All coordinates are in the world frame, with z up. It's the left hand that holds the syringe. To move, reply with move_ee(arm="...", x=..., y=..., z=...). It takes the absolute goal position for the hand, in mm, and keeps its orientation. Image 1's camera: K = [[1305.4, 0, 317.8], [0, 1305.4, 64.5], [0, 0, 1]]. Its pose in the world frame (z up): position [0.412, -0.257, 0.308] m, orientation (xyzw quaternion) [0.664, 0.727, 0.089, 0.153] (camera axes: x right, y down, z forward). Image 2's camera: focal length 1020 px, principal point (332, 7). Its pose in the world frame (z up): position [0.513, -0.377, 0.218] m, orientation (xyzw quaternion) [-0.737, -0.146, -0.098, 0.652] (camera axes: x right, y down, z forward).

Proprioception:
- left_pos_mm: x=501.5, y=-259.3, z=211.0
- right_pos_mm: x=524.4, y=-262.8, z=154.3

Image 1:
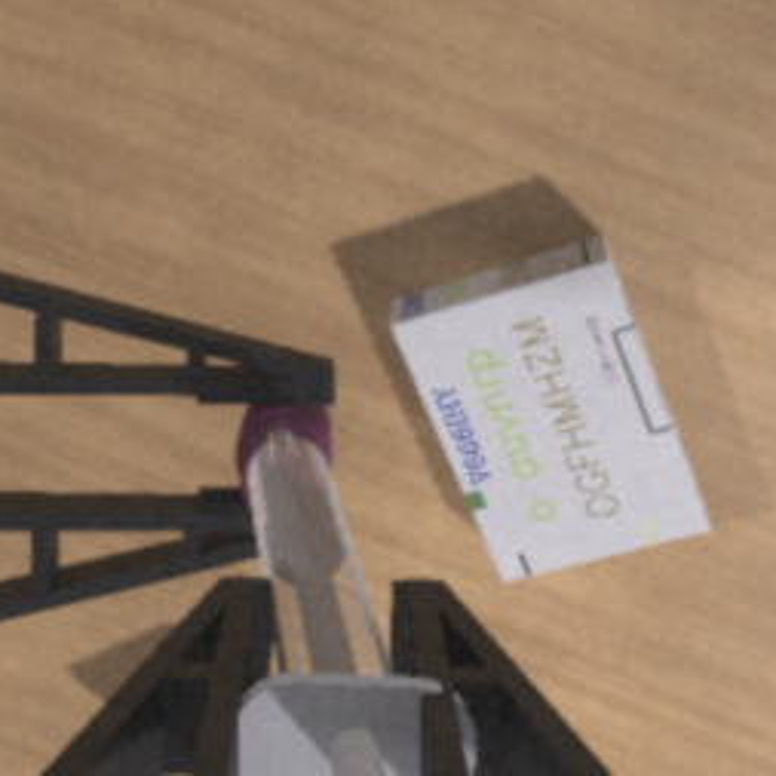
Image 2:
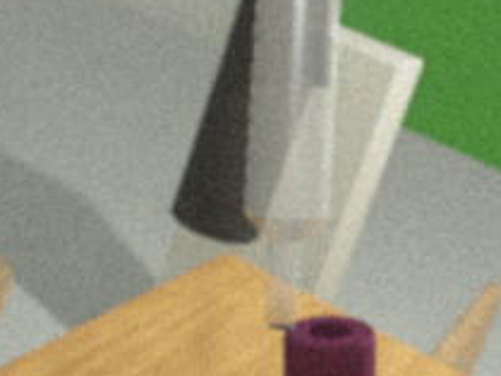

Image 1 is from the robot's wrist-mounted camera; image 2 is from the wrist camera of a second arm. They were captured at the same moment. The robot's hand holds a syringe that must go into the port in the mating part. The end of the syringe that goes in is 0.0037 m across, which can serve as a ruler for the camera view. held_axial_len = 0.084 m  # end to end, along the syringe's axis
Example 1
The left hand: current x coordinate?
501.5 mm
